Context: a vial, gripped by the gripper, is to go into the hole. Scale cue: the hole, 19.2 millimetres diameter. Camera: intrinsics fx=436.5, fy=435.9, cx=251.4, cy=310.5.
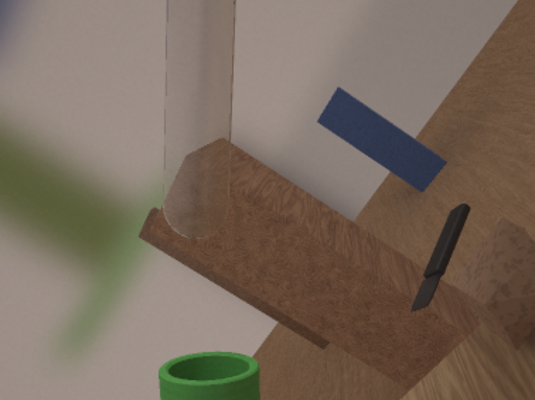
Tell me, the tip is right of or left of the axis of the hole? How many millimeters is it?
left, 1.8 mm

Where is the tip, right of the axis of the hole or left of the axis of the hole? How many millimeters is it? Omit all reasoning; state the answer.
left, 1.8 mm

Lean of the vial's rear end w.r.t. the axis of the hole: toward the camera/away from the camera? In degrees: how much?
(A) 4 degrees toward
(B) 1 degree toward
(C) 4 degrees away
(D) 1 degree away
C

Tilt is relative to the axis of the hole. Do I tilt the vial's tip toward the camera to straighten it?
No.

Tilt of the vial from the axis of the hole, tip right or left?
left

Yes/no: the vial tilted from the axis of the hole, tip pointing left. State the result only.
yes

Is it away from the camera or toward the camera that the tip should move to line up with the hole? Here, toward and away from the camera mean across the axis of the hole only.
toward

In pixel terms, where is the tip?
(194, 238)

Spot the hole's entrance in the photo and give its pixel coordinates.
(209, 365)

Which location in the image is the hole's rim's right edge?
(249, 362)

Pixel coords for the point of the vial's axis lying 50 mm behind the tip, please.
(201, 12)

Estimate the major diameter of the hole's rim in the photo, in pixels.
82 px

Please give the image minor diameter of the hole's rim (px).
26 px

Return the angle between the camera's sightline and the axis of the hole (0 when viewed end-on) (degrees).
72 degrees

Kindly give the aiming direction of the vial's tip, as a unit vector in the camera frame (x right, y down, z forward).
[-0.04, 0.99, 0.13]

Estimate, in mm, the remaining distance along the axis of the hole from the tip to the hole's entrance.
29.5 mm

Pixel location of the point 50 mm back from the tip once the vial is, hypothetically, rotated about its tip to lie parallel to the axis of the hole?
(182, 4)

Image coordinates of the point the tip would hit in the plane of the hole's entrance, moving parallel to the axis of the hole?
(201, 356)
